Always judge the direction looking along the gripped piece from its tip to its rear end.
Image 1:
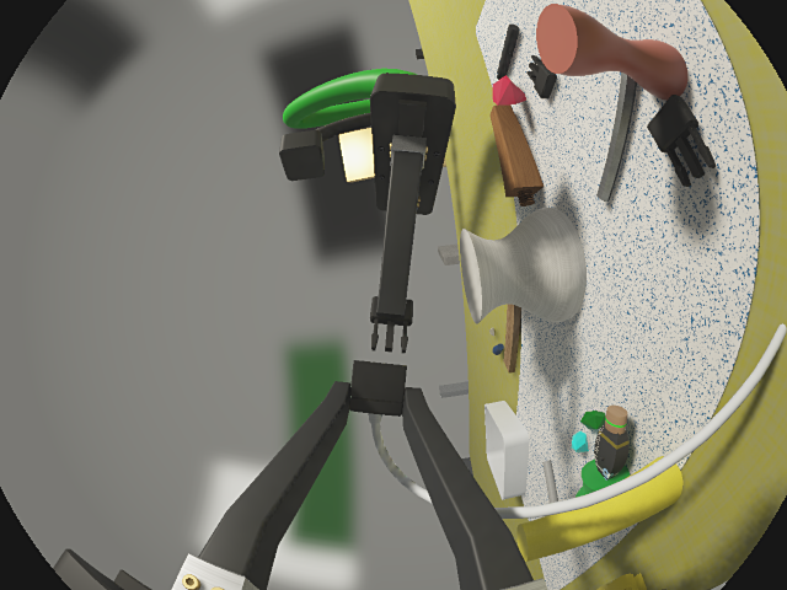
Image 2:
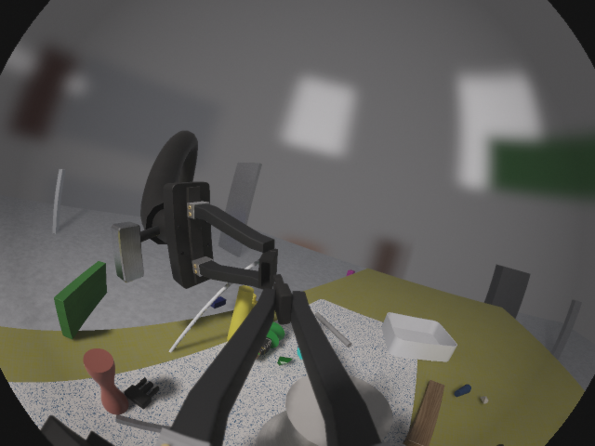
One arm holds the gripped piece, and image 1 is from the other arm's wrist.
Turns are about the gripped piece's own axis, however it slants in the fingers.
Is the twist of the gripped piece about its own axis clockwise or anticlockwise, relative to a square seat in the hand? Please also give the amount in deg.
Clockwise, 1°
